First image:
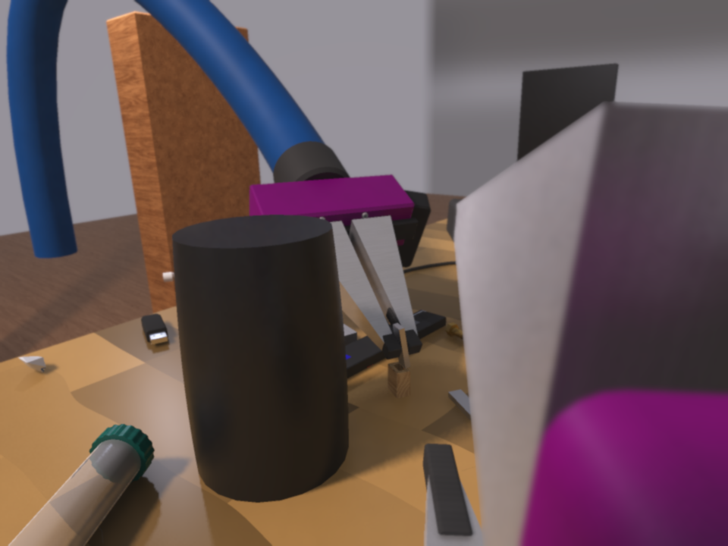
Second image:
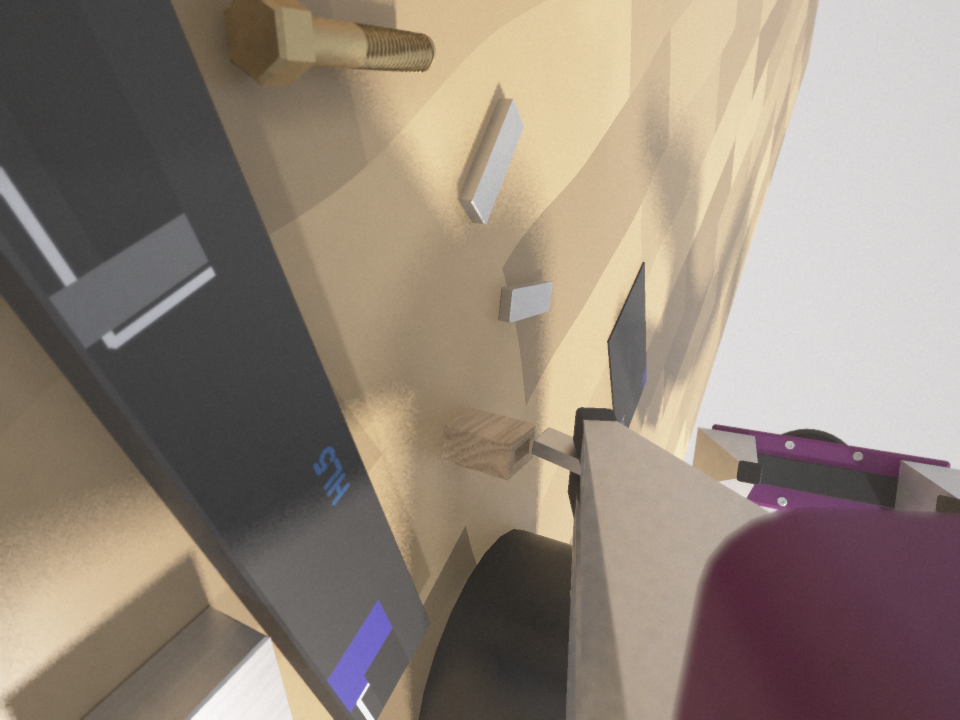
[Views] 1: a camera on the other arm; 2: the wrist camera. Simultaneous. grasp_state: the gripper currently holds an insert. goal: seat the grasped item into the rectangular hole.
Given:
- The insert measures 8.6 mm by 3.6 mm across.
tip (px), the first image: (404, 365)
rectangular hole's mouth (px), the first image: (398, 367)
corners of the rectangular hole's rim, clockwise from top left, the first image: (393, 364), (398, 363), (404, 369), (399, 370)
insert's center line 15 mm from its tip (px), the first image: (401, 344)
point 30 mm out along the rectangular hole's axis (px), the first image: (398, 322)
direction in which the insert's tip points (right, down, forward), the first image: [0.17, 0.92, 0.35]
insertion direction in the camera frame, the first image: [0.03, 0.96, 0.29]
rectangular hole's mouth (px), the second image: (522, 451)
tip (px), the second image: (539, 439)
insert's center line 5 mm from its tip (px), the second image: (558, 447)
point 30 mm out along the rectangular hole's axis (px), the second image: (651, 487)
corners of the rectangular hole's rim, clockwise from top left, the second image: (515, 450), (531, 437), (529, 452), (514, 466)
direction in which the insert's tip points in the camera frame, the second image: [-0.86, -0.34, 0.38]
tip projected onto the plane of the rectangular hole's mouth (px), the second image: (529, 437)
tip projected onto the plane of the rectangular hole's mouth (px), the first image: (404, 368)
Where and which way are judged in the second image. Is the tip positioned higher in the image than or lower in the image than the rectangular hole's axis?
higher
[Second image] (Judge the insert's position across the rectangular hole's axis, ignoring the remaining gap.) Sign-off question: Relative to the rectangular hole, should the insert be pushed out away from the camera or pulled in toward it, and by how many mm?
In toward the camera, 2.0 mm
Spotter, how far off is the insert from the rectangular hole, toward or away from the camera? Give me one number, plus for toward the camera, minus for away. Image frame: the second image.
-2.0 mm
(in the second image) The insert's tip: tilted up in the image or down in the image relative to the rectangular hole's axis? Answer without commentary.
up
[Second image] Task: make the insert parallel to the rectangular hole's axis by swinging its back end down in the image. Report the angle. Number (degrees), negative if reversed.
-8
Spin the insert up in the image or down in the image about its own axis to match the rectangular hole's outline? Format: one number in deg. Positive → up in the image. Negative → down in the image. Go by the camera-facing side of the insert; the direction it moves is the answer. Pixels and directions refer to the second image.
3
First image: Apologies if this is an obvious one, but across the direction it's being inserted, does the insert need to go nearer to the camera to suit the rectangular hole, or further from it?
further
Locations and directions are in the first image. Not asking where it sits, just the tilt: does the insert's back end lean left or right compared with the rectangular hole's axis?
left
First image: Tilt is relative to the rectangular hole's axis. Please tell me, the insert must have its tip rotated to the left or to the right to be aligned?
To the left.
